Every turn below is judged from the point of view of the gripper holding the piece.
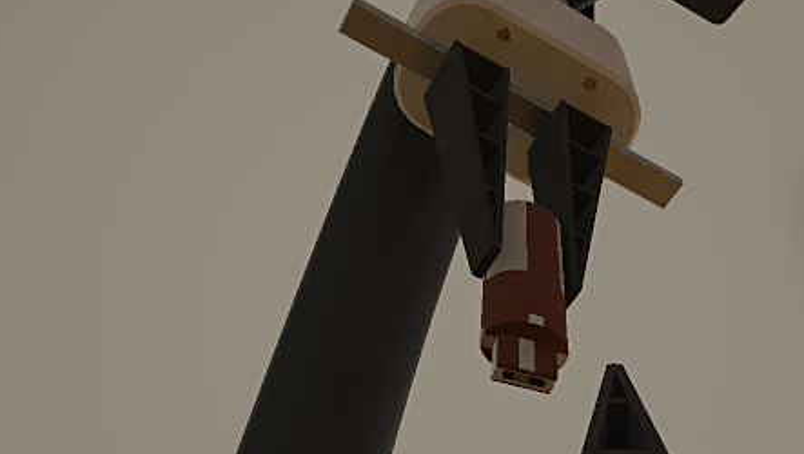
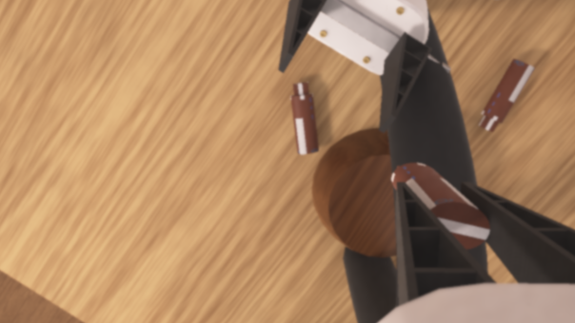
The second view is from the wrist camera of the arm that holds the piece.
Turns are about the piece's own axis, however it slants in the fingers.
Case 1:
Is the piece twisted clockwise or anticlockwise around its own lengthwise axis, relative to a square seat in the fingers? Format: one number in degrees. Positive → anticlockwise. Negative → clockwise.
-14
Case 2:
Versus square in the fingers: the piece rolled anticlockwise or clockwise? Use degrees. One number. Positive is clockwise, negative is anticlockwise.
14
